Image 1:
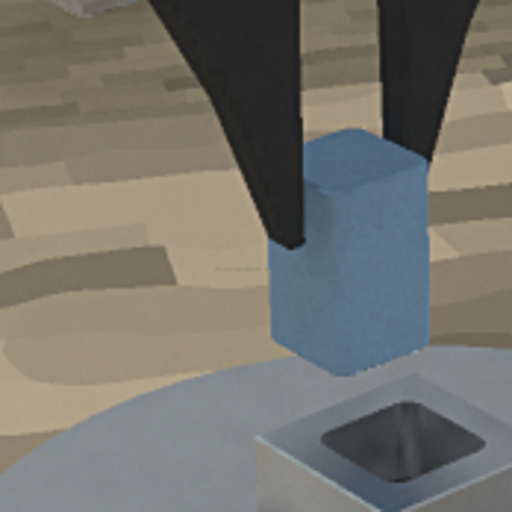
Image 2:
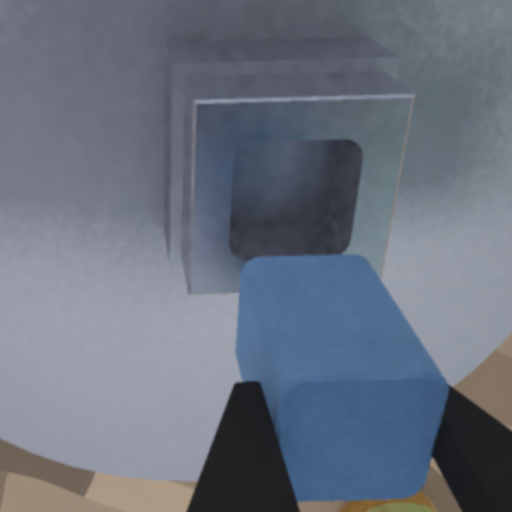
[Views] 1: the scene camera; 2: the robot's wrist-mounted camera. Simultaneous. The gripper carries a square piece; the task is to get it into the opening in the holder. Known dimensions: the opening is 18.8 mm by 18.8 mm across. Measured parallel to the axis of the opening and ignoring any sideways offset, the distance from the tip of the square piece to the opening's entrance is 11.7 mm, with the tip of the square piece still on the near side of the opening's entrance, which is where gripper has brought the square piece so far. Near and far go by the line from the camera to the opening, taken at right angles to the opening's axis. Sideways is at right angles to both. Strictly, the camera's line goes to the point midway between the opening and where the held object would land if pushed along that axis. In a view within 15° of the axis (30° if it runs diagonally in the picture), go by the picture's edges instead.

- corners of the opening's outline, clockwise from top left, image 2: x=234, y=142, x=366, y=138, x=348, y=257, x=227, y=261
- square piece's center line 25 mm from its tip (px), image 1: x=346, y=187
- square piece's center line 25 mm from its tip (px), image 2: x=345, y=418
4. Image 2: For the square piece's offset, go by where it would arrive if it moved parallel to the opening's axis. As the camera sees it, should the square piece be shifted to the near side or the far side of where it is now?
the near side
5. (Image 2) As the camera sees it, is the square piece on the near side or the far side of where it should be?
the far side
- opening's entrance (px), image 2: x=293, y=202
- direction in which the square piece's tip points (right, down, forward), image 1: [0.08, 0.90, 0.42]
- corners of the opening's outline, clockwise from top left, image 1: x=311, y=437, x=409, y=397, x=494, y=444, x=393, y=487
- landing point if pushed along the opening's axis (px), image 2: x=284, y=274
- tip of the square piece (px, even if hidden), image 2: x=300, y=311
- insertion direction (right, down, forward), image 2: [-0.02, -0.53, 0.85]
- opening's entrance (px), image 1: x=402, y=441
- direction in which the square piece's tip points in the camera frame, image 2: [-0.01, -0.53, 0.85]
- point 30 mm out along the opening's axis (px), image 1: x=398, y=257
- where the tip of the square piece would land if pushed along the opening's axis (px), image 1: x=352, y=410
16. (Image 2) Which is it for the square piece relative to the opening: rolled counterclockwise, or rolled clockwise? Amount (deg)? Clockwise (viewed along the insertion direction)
0 degrees
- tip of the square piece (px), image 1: x=350, y=341
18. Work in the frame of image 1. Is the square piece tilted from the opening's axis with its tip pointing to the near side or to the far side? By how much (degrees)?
0 degrees
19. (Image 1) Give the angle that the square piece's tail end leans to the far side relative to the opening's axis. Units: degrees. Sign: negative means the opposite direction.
0
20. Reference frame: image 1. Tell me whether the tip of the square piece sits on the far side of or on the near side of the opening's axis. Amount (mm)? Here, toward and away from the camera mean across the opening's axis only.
far side, 9.5 mm
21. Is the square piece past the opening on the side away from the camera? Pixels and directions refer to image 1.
Yes
